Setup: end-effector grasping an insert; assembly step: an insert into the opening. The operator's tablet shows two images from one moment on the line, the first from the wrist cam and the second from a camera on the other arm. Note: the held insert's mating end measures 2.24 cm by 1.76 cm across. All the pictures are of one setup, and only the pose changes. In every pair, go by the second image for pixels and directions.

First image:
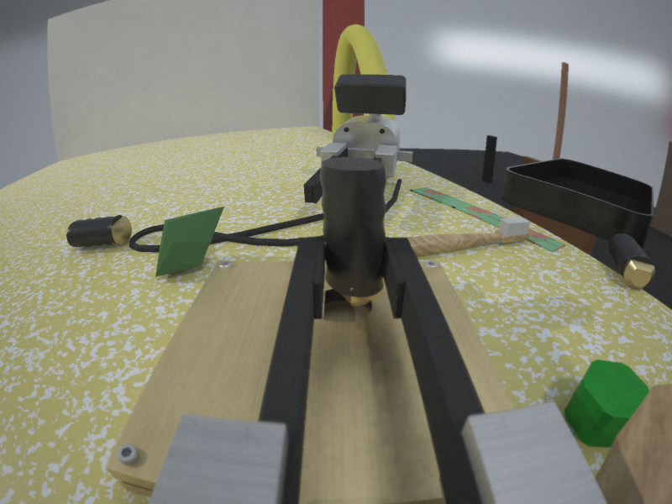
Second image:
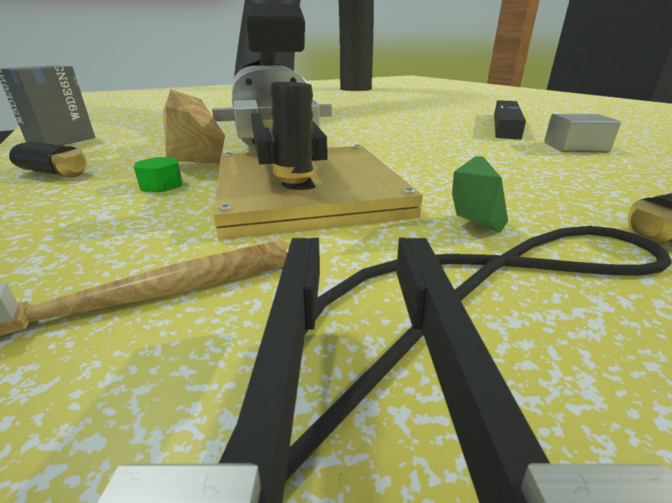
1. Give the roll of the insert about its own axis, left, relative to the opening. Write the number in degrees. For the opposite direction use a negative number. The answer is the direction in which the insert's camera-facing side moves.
-27
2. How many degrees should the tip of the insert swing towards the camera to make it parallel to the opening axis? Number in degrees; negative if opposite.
0
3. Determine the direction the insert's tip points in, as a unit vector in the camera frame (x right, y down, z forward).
[-0.03, 0.87, 0.49]

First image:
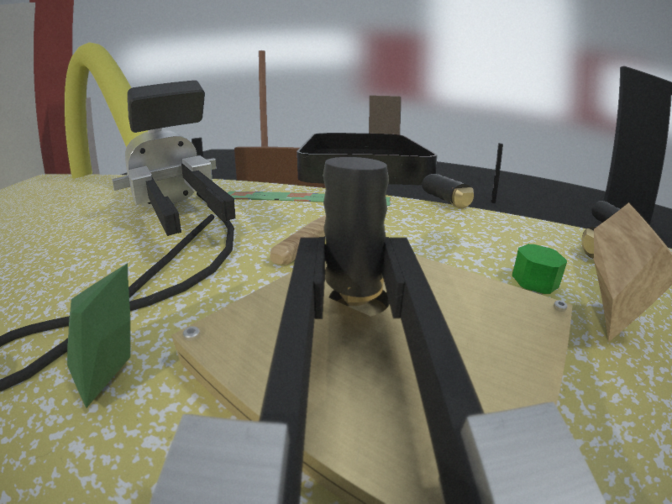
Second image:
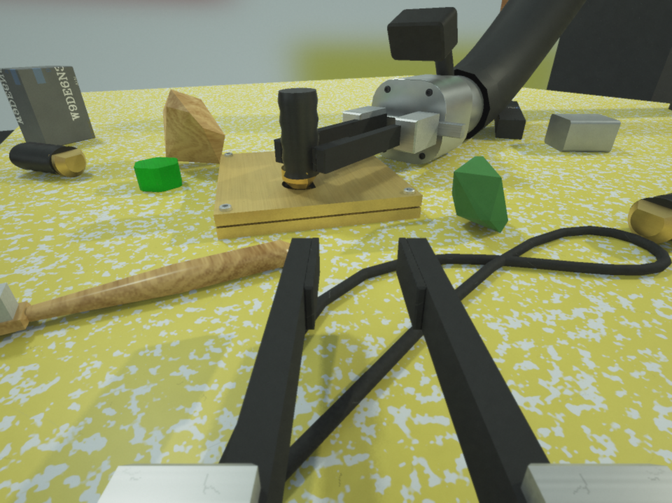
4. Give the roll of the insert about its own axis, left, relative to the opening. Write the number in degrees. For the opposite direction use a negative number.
28
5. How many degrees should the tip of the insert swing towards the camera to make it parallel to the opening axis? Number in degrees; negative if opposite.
0
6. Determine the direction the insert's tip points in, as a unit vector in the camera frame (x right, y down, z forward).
[0.00, 0.87, 0.50]

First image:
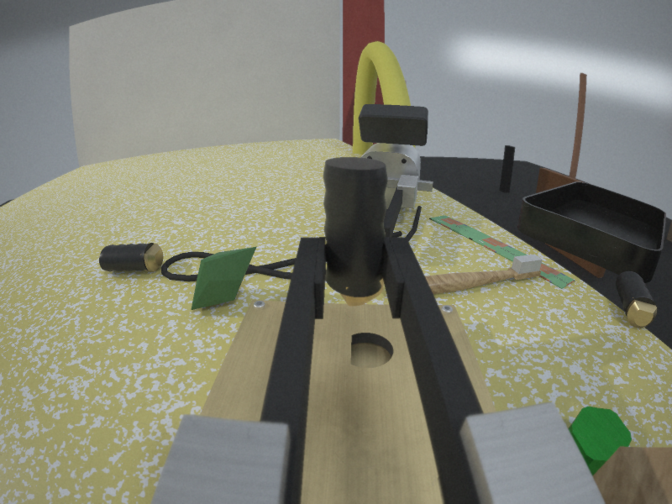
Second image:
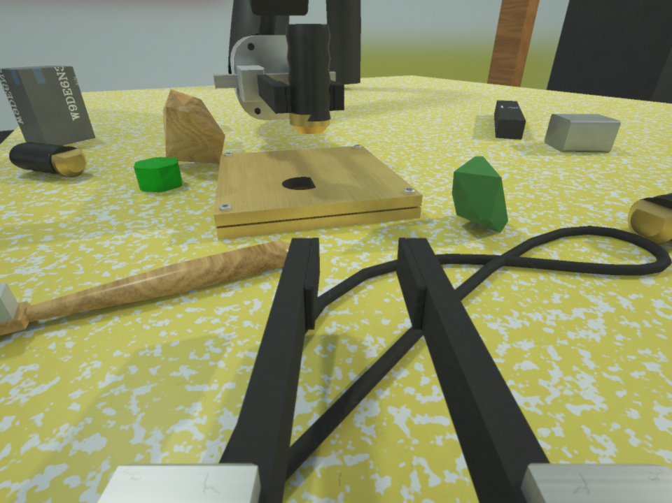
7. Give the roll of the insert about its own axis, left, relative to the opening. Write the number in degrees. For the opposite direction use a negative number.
-23
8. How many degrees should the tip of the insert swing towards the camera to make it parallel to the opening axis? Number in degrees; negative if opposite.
0
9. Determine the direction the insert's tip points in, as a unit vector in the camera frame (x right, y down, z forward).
[0.00, 0.87, 0.50]

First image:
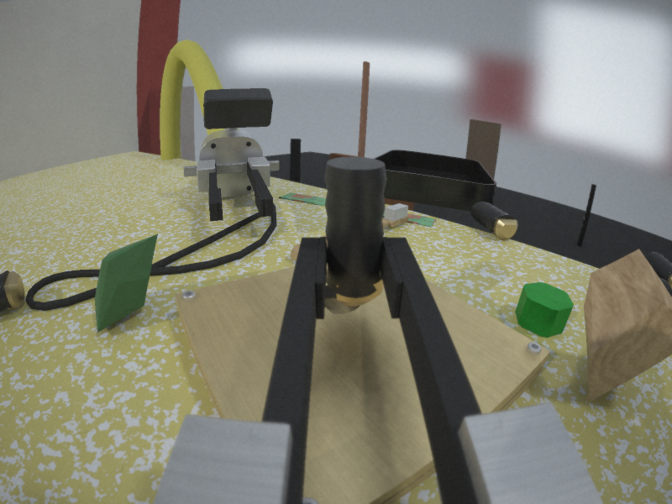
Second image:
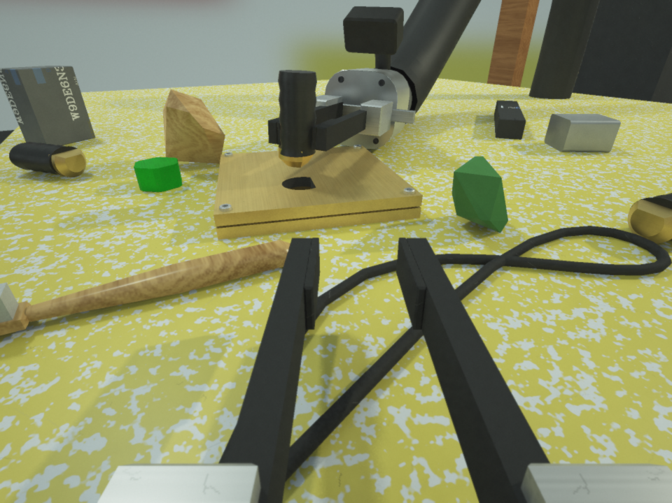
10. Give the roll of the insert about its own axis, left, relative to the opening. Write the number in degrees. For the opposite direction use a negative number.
31
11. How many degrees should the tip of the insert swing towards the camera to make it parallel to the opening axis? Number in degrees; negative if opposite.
0
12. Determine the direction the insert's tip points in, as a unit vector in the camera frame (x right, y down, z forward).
[-0.05, 0.87, 0.49]

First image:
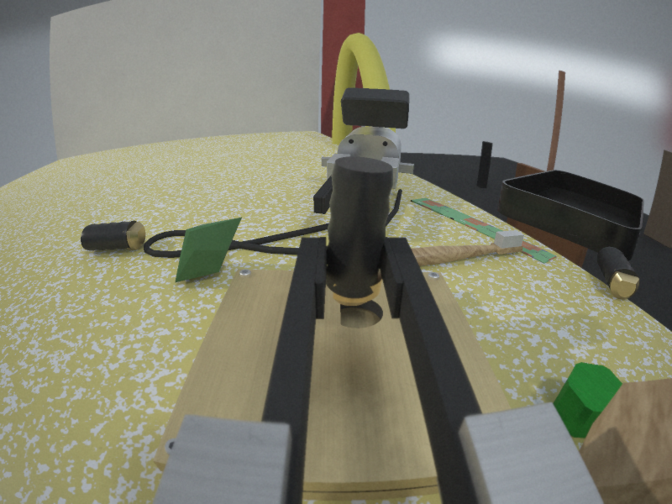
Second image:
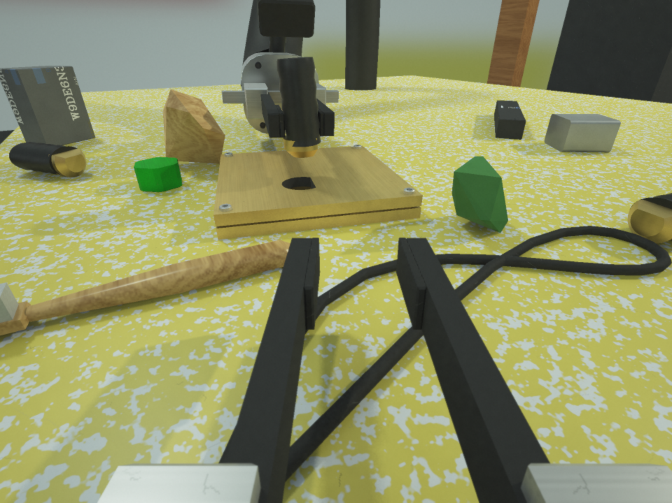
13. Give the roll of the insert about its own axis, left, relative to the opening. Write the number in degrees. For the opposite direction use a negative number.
1
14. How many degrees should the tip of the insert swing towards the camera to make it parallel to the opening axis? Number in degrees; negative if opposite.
-1
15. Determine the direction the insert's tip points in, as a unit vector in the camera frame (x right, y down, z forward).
[0.06, 0.87, 0.49]

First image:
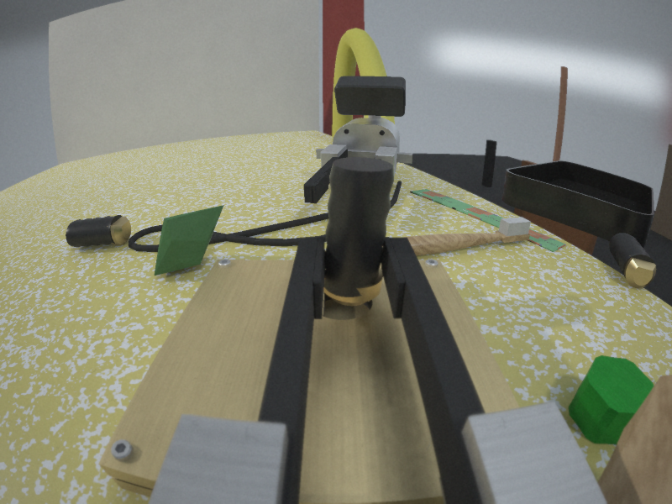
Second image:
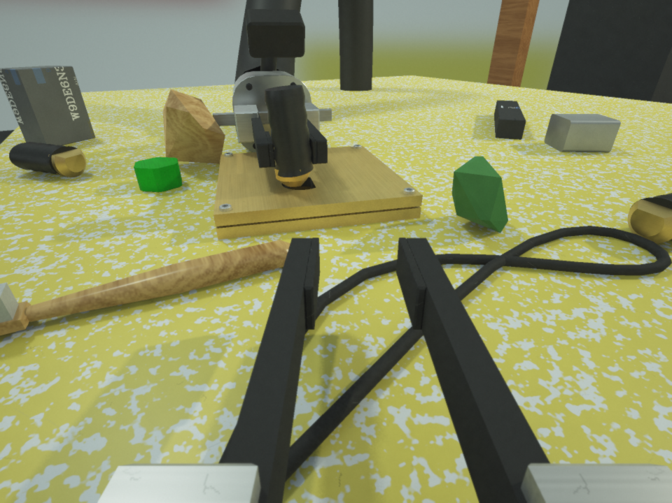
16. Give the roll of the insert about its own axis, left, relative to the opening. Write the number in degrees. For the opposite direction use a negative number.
26
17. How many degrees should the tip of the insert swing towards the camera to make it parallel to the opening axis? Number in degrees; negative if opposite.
-1
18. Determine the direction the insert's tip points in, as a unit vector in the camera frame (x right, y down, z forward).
[0.08, 0.87, 0.49]
